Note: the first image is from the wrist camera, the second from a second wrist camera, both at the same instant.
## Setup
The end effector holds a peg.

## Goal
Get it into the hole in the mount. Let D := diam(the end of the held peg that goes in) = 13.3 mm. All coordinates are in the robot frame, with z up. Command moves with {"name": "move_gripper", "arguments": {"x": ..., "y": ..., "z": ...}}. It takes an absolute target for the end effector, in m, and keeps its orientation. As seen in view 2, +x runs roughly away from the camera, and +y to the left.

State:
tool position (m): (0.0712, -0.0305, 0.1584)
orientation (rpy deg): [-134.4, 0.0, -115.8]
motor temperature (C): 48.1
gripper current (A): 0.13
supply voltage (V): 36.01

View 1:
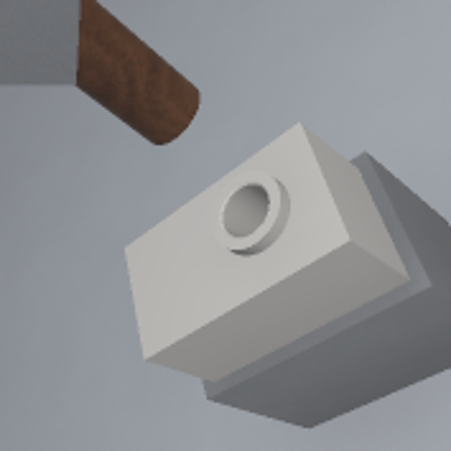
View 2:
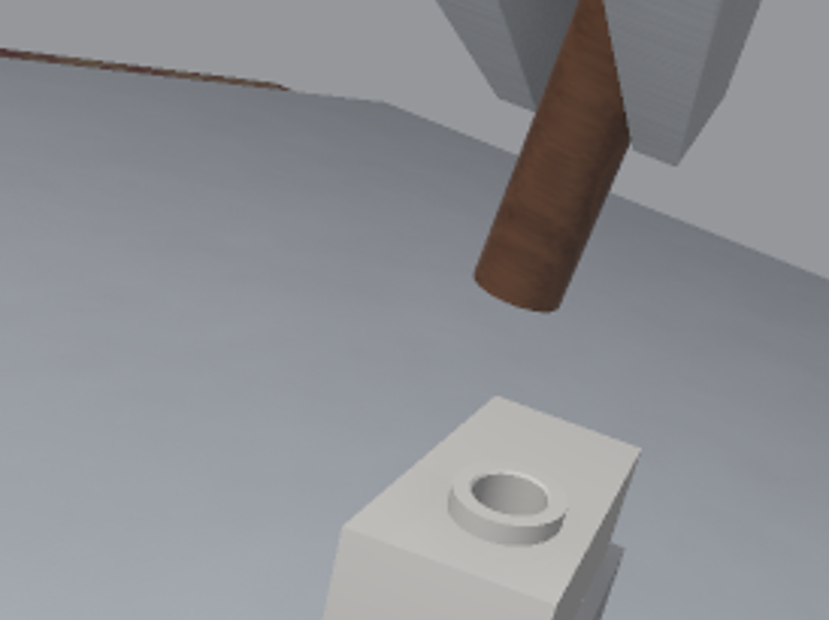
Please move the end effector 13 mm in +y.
{"name": "move_gripper", "arguments": {"x": 0.0712, "y": -0.0175, "z": 0.1584}}
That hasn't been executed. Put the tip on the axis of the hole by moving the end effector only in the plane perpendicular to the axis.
{"name": "move_gripper", "arguments": {"x": 0.0824, "y": -0.0380, "z": 0.1584}}
